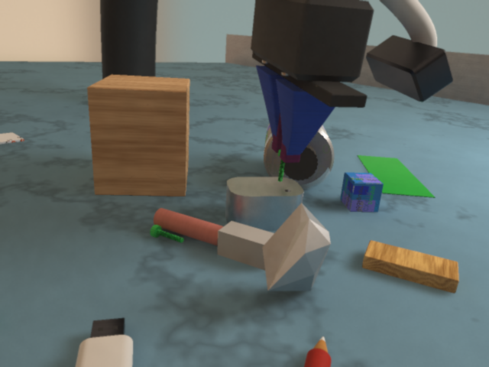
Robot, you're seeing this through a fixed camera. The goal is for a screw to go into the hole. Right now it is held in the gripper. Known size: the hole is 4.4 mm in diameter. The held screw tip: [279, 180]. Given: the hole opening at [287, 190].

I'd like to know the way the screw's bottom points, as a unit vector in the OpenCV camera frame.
[-0.09, 0.90, 0.43]
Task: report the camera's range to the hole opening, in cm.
25.8 cm
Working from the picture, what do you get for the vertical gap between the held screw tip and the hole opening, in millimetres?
3.0
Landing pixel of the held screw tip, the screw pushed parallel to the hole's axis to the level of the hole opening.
[279, 185]
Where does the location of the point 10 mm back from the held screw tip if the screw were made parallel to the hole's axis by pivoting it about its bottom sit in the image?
[281, 166]
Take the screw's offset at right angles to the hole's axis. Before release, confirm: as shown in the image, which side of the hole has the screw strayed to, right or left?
Left
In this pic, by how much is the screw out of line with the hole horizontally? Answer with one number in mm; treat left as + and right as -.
+5.3 mm
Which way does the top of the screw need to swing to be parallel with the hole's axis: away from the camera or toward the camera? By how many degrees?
Can't tell exactly from this view: probably between 12.0° toward and 19.0° away. A closer look or another angle would help.
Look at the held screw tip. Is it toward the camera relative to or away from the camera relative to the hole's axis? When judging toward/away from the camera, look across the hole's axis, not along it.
away
